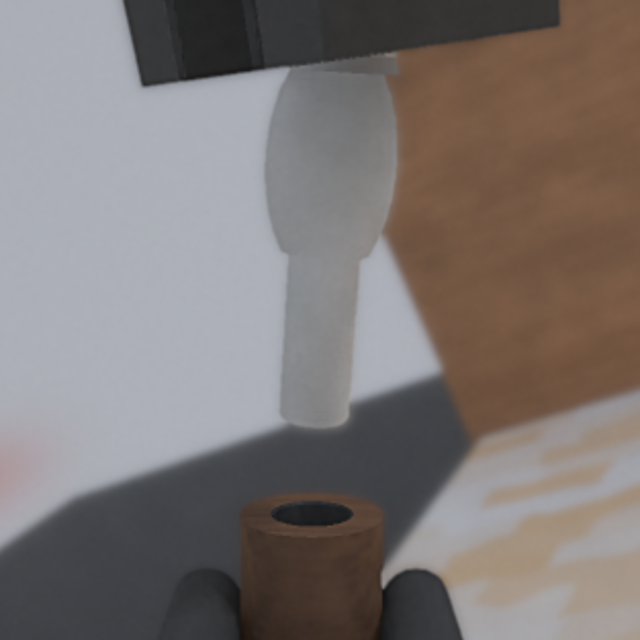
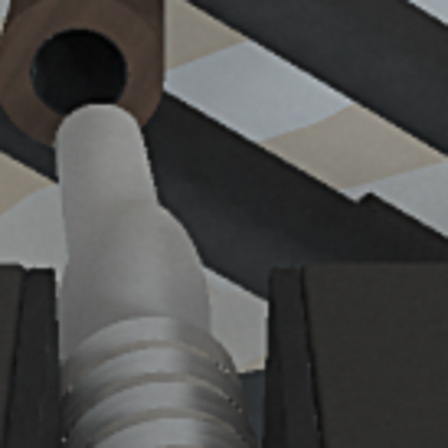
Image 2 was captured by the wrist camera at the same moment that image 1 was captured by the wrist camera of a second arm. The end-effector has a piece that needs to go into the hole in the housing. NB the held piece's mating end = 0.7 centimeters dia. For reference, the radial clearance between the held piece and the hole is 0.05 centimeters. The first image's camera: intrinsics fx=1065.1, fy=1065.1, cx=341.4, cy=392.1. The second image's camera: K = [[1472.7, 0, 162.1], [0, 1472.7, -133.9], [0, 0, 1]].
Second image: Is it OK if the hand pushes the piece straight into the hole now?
Not yet. Tilt the piece's rear end 7.3° to the left, pivoting on its leading end. Move the piece 2.2 mm to the left and 0.9 mm toward the viewer. Then push it straight in.
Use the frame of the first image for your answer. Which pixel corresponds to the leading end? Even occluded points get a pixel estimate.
[313, 417]
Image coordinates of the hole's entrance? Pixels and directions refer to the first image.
[311, 513]
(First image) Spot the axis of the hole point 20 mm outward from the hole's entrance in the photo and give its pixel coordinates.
[313, 320]
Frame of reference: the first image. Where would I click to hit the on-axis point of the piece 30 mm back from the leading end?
[334, 104]
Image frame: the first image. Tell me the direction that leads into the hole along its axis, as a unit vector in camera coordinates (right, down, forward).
[-0.01, 0.98, 0.20]
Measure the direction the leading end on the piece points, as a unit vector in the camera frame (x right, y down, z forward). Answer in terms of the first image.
[-0.07, 0.95, 0.31]
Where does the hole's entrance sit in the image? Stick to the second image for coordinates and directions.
[79, 73]
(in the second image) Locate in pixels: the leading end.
[98, 142]
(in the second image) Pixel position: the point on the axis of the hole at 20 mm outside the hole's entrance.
[64, 184]
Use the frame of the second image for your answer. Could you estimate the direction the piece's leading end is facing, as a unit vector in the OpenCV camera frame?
[-0.13, -0.28, 0.95]
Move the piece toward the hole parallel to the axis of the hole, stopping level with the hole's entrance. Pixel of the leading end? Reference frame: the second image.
[103, 86]
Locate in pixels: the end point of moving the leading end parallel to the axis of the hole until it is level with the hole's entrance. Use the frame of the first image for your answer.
[313, 520]
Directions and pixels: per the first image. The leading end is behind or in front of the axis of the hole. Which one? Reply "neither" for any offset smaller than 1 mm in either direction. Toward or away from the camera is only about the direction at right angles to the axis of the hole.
In front
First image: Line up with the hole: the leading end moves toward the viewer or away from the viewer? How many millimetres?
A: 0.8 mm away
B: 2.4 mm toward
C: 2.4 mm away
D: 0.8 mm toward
C
